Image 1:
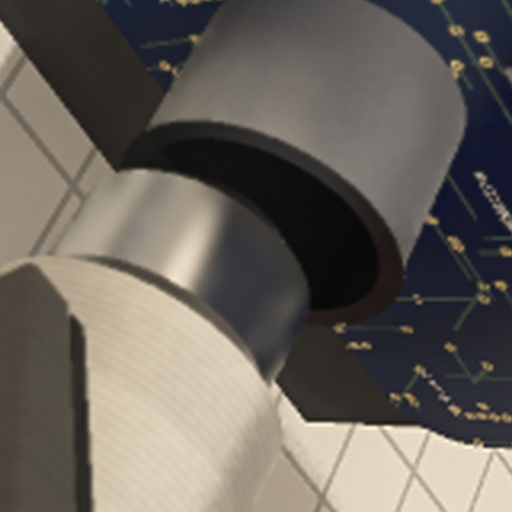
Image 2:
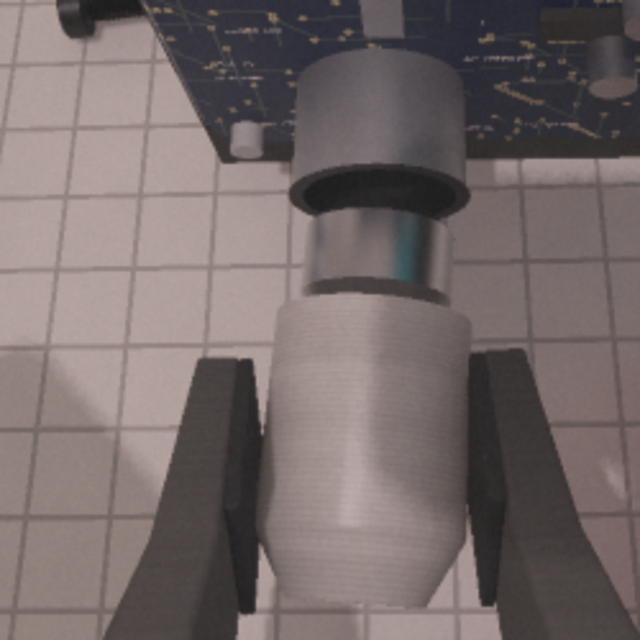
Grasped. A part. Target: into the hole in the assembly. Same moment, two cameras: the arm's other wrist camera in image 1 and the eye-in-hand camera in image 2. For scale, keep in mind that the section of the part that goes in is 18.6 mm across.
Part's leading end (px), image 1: (208, 234)
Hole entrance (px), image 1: (258, 226)
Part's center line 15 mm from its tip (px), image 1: (119, 386)
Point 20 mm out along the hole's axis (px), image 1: (142, 449)
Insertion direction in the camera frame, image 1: [0.45, -0.68, 0.57]
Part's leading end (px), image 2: (381, 213)
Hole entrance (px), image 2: (379, 197)
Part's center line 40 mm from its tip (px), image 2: (358, 551)
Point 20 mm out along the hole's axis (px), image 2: (378, 360)
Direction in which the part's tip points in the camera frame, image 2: [0.07, -0.91, 0.41]
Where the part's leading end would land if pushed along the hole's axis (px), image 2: (381, 209)
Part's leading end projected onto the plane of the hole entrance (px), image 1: (211, 228)

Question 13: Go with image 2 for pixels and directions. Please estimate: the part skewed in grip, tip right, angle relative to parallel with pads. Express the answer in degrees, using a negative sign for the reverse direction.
6

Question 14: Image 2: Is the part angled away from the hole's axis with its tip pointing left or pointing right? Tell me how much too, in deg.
Right, 3 degrees

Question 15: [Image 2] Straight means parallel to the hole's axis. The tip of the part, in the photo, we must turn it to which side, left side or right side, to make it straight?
left

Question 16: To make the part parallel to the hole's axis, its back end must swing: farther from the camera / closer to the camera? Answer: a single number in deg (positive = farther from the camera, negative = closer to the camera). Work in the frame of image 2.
1

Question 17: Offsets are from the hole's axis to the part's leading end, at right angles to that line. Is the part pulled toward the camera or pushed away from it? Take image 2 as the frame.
pushed

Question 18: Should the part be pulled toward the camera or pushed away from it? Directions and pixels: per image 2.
pulled

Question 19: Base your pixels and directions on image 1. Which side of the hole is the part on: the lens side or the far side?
the far side

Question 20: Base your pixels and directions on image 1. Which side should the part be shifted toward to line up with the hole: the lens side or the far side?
the lens side
